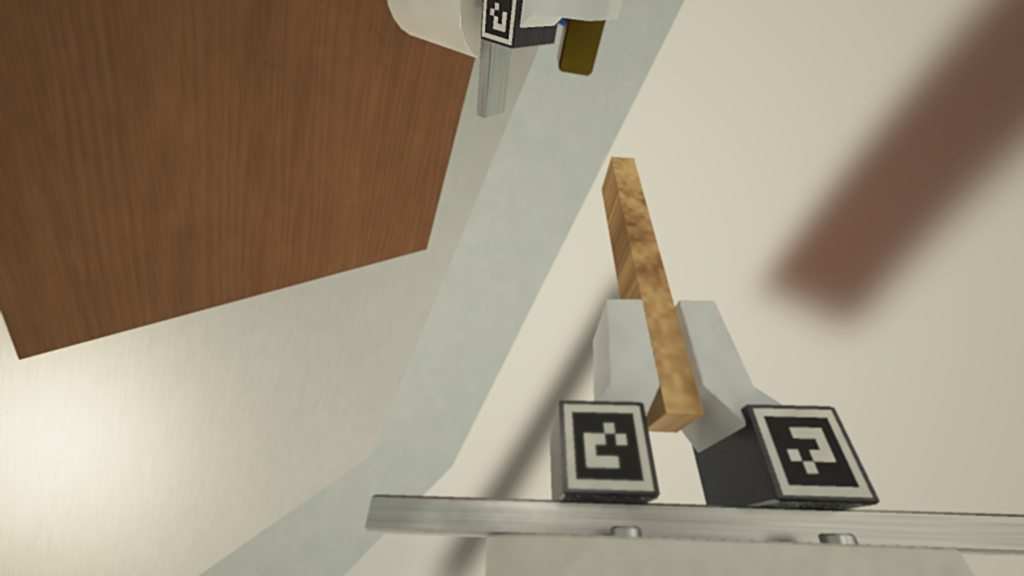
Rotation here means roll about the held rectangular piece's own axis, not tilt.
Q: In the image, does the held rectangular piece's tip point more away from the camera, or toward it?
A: Away
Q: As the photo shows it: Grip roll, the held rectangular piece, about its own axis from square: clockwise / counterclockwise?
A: Clockwise
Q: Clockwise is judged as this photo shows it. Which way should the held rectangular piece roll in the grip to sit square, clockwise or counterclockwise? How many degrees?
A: Counterclockwise, 4 deg
